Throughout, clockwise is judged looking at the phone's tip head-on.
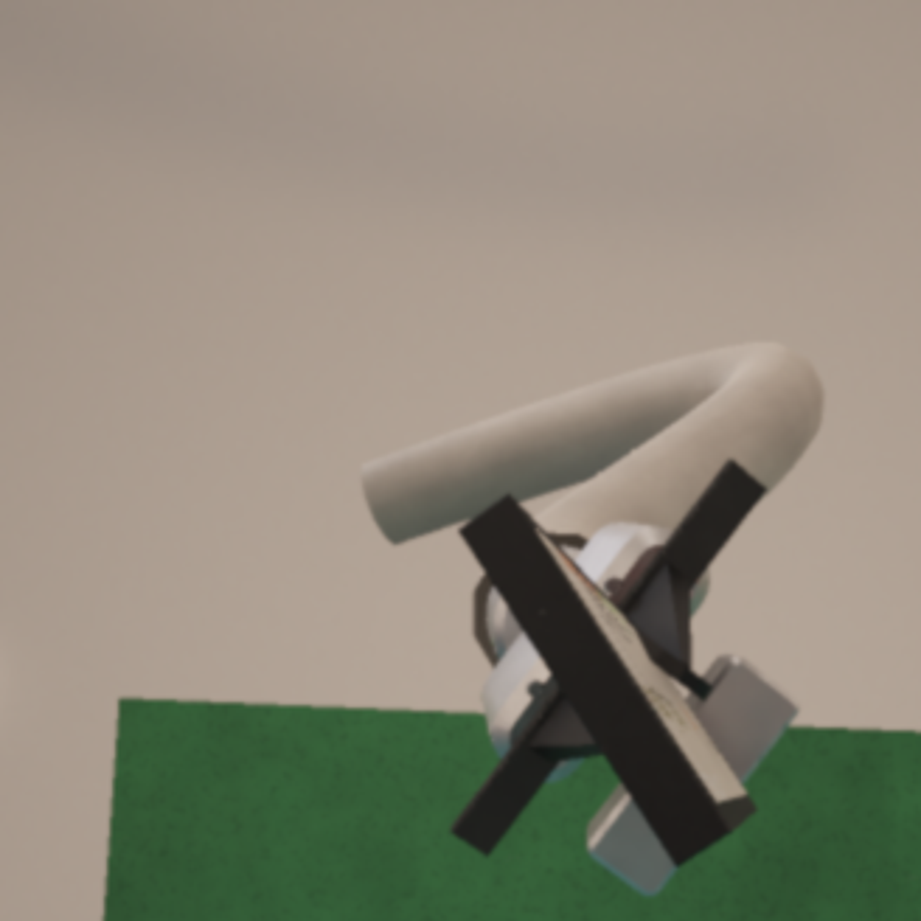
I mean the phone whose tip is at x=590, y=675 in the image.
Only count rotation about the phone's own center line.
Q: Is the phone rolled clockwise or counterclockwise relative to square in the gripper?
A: clockwise
